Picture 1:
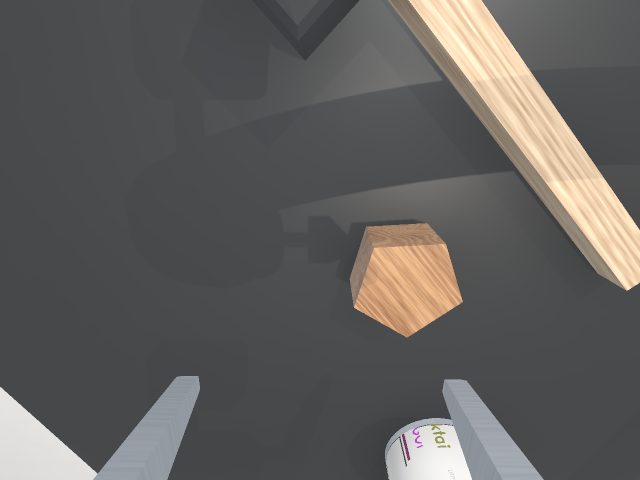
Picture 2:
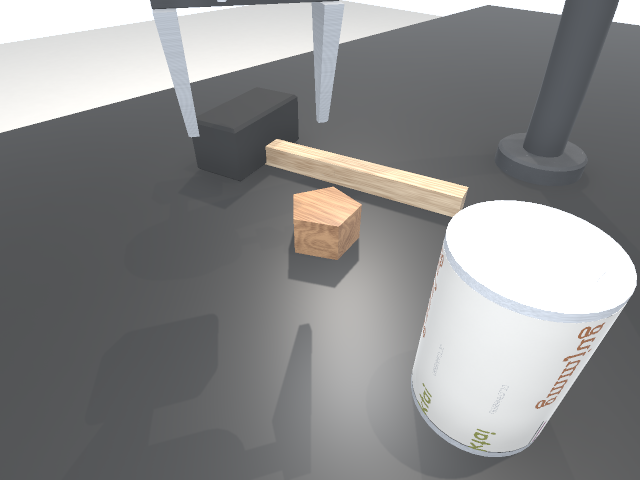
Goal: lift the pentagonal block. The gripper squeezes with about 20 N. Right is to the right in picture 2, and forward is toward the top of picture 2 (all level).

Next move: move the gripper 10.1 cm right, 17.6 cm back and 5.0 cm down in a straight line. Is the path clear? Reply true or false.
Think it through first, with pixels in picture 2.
Path of the gripper's tip: (260, 128) to (457, 406)
Height above the table: 10.4 cm to 5.5 cm
After 13.1 cm, a finger hits the can at (470, 206).
Answer: false
